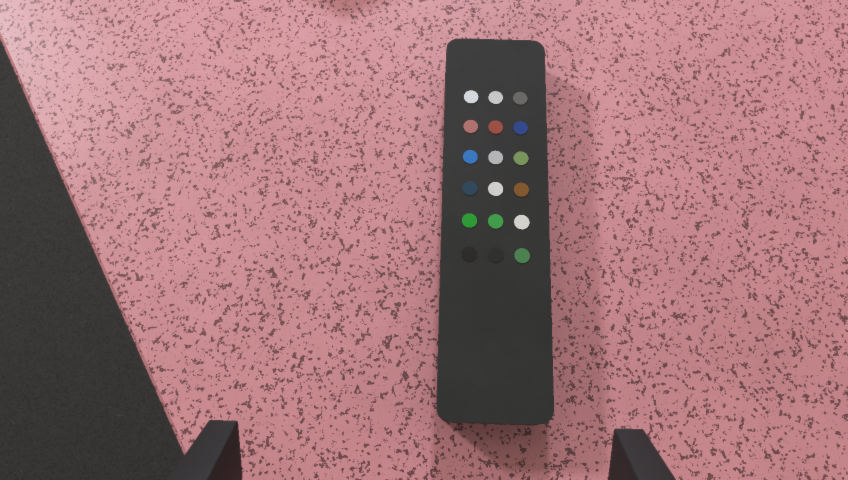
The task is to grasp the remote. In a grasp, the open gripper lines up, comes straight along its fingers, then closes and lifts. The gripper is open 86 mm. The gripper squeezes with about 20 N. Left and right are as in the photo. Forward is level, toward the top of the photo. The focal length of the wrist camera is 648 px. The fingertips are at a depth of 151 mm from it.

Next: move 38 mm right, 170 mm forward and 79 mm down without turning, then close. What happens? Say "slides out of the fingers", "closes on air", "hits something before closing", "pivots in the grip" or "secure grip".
closes on air

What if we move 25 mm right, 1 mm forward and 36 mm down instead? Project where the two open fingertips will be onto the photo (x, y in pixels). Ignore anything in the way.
(360, 445) and (662, 451)

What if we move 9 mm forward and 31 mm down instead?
(273, 414) and (577, 420)

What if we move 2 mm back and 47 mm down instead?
(282, 454) and (567, 460)

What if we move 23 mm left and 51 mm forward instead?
(166, 239) and (501, 245)

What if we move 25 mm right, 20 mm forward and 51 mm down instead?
(369, 382) and (640, 388)

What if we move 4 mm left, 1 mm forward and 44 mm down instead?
(267, 446) and (557, 452)
